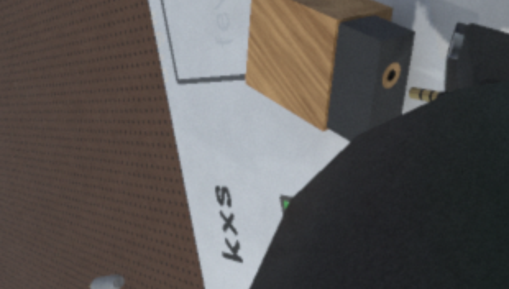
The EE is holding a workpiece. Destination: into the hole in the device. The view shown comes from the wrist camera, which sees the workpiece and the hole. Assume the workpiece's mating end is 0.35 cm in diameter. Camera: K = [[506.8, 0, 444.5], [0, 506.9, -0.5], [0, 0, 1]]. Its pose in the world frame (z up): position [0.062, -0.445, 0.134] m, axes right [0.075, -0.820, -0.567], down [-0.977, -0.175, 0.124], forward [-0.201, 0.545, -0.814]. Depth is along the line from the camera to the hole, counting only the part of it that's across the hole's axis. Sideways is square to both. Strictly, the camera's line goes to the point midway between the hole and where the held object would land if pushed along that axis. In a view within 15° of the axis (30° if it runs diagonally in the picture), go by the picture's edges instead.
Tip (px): [411, 92]
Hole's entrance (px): [391, 75]
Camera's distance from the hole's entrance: 16.0 cm
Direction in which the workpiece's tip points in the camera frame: [-0.83, -0.03, 0.56]
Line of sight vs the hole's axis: 56.5°
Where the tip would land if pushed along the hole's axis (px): [383, 78]
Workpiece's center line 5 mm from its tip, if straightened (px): [424, 99]
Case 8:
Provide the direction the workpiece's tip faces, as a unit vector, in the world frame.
[-0.14, 0.99, 0.01]
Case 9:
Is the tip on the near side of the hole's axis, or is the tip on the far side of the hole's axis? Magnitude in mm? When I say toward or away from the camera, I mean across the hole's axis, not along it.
3.2 mm to the near side
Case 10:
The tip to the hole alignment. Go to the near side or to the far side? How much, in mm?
3.2 mm to the far side
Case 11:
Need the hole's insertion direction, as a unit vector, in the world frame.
[0.11, 0.99, 0.00]
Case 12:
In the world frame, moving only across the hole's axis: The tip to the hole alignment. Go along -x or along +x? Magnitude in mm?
0.1 mm +x
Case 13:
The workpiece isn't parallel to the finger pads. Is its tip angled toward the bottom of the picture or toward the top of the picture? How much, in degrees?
22.6° down
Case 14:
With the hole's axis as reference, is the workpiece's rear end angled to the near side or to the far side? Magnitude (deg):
7.2° to the near side
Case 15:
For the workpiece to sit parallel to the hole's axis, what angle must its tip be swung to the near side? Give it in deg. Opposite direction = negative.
7.2
